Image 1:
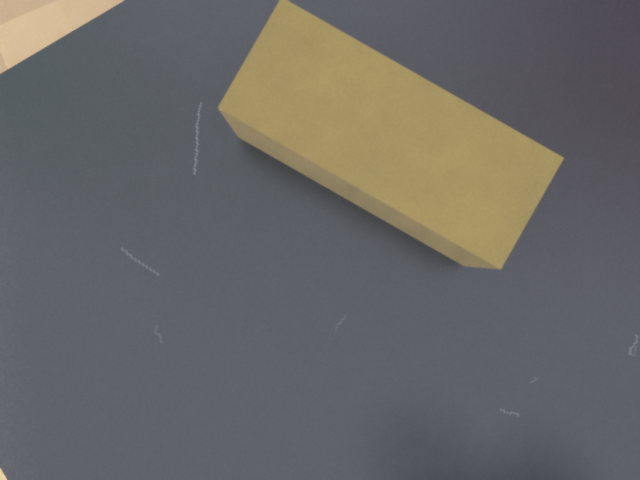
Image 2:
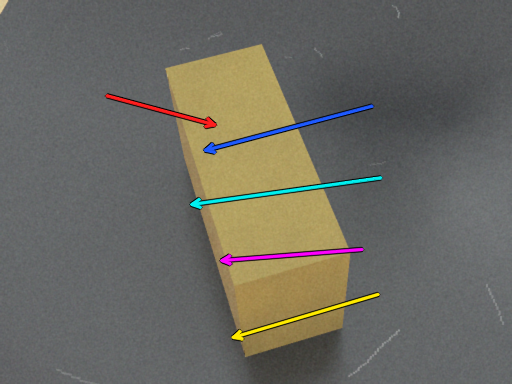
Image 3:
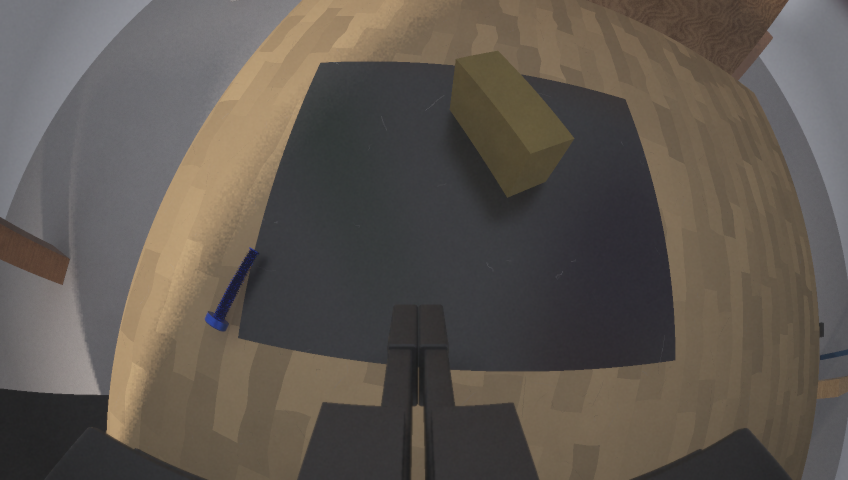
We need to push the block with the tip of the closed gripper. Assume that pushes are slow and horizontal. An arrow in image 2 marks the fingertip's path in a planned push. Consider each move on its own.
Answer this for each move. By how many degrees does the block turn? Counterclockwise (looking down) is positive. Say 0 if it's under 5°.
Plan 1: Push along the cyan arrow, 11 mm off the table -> 47
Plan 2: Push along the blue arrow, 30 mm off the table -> 39
